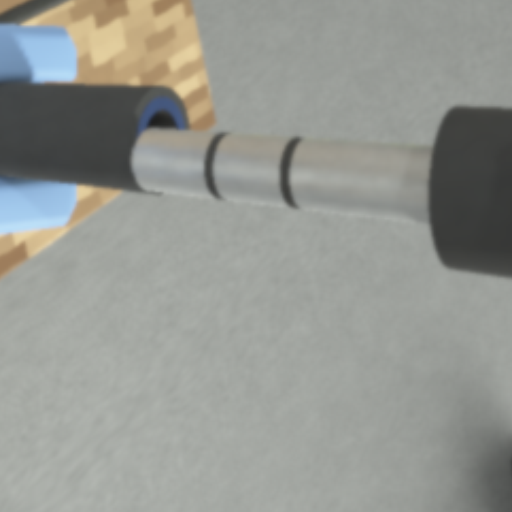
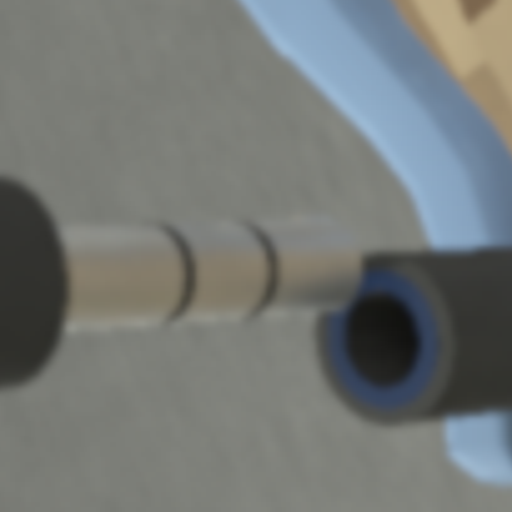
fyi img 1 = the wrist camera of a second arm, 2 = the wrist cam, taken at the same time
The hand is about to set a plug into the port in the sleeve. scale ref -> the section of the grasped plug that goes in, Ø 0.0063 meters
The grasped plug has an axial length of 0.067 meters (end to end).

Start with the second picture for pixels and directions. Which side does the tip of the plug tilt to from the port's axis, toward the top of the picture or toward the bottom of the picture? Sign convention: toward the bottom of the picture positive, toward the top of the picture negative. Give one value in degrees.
0.0
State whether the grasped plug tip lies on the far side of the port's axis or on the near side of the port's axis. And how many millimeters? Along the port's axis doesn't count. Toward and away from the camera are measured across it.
Far side, 2 mm
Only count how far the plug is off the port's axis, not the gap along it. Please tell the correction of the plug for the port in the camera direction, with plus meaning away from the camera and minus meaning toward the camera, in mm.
-2 mm
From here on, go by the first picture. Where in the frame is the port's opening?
(161, 140)
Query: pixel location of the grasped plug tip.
(143, 158)
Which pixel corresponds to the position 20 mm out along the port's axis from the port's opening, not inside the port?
(342, 153)
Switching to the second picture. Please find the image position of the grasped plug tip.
(334, 264)
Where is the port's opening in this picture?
(381, 338)
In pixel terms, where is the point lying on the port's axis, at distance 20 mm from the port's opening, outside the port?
(168, 356)
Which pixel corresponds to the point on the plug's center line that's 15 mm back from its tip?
(176, 273)
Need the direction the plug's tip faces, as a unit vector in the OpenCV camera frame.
[0.82, 0.00, 0.57]
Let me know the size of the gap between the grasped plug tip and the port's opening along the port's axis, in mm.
1 mm
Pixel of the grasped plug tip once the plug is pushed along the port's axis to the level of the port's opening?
(349, 263)
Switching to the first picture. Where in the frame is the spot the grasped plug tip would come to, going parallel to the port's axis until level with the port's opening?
(131, 157)
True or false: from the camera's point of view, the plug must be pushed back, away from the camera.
True
